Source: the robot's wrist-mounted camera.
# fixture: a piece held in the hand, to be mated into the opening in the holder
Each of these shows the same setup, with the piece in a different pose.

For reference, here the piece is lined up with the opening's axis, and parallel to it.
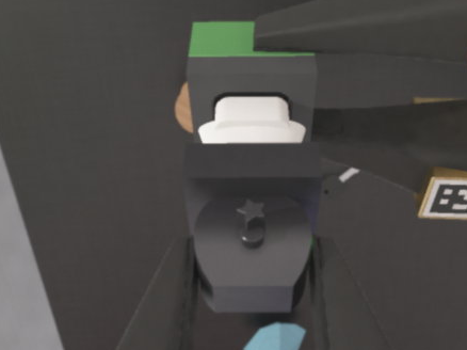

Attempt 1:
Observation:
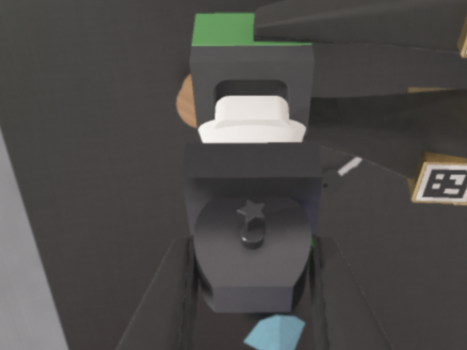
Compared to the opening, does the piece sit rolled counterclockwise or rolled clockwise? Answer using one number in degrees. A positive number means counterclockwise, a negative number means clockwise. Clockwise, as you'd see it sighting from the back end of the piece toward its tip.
0.0
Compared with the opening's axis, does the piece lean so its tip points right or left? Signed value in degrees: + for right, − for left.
0.0
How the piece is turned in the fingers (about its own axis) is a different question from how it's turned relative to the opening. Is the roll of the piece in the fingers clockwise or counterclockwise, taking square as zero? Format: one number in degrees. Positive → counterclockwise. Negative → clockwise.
0.0
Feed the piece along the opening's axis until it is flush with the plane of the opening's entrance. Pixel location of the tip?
(252, 94)

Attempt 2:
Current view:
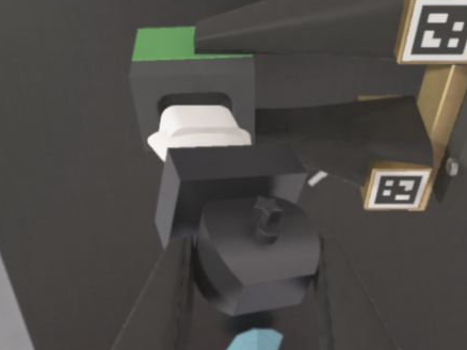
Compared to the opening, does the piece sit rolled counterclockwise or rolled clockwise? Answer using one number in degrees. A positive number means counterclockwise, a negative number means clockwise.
-15.0
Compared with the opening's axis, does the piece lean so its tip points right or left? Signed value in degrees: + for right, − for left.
-17.1
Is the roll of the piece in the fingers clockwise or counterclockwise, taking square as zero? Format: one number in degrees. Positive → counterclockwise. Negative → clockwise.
-15.0
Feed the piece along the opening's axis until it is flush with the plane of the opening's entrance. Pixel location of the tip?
(194, 107)

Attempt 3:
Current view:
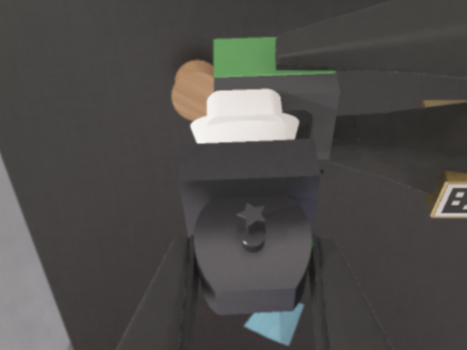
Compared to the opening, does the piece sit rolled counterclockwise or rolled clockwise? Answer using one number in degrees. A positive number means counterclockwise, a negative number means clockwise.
0.0
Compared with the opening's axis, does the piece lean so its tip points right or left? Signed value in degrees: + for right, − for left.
0.0
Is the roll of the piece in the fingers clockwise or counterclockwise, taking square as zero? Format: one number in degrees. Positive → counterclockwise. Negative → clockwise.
-0.1
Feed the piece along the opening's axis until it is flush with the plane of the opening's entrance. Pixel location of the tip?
(244, 106)
